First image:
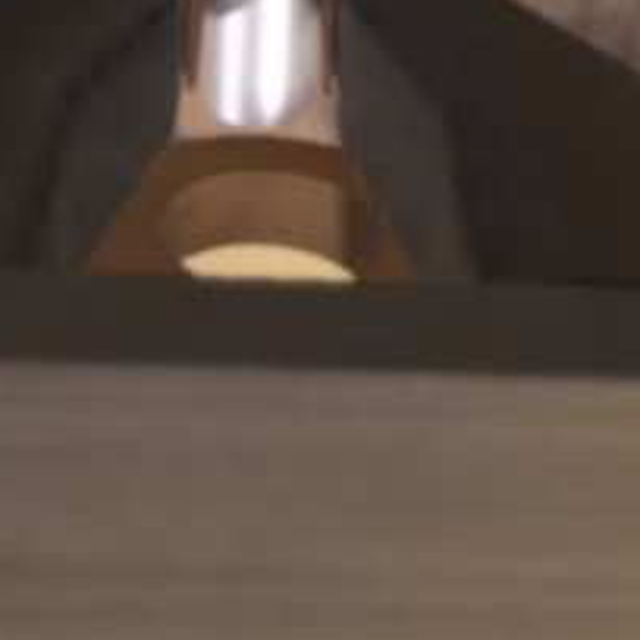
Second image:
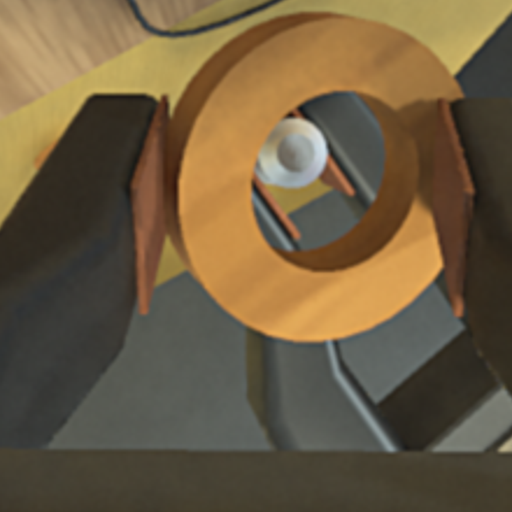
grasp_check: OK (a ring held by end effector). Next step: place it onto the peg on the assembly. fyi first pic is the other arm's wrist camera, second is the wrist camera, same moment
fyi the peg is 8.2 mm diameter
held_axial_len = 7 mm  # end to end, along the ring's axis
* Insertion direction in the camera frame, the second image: [-0.22, 0.07, 0.97]

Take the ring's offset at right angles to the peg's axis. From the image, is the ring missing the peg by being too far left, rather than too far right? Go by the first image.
No

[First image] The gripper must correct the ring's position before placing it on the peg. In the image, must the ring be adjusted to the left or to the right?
To the left
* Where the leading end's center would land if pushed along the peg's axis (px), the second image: (285, 164)
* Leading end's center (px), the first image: (274, 228)

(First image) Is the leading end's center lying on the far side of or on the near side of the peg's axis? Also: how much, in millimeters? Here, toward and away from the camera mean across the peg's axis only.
0.3 mm to the near side
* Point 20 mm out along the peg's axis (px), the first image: (250, 287)
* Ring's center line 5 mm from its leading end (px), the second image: (329, 177)
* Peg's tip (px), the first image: (258, 106)
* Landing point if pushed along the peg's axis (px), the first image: (281, 109)
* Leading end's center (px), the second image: (308, 165)
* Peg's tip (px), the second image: (295, 153)
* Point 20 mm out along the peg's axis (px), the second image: (336, 153)

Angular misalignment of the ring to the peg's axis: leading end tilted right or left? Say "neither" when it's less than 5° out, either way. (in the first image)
neither

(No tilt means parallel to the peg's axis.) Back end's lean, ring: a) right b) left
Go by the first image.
b

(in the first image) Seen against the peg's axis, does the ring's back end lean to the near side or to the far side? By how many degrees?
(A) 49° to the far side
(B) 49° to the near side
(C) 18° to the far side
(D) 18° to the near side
D

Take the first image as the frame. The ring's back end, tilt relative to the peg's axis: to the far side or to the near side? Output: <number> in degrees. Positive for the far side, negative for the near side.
-18
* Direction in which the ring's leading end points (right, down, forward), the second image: [-0.43, -0.15, 0.89]

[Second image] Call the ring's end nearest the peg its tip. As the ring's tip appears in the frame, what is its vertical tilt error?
Tip tilted up

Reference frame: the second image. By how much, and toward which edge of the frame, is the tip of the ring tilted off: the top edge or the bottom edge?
12° toward the top edge
